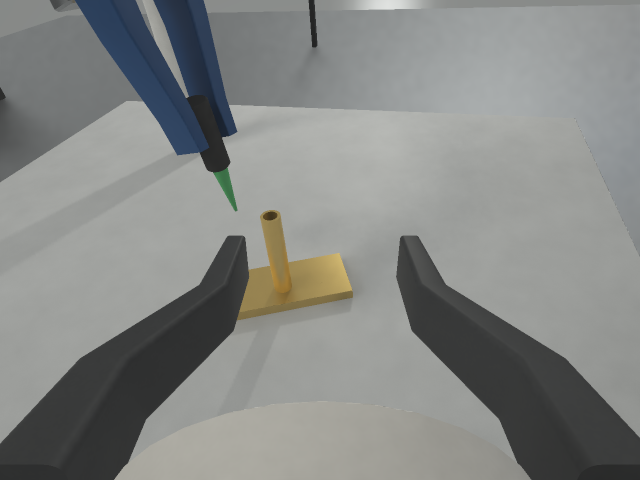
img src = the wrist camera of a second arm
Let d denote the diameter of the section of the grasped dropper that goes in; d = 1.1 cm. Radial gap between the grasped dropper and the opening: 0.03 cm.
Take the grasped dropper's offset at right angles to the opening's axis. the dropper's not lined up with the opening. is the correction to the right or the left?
to the right
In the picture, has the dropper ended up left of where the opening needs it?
Yes
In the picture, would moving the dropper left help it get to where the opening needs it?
No
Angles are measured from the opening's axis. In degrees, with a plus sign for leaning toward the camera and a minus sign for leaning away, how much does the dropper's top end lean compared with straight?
+5°
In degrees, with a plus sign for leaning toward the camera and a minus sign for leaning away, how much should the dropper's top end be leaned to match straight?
-5°
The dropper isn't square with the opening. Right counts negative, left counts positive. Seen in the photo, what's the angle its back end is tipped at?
6°
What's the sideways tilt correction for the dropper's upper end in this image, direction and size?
Right, 6°
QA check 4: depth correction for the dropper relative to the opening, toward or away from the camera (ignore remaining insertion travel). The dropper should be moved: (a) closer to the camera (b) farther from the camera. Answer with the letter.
b
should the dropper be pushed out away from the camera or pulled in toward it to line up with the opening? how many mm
pushed out away from the camera, 7 mm
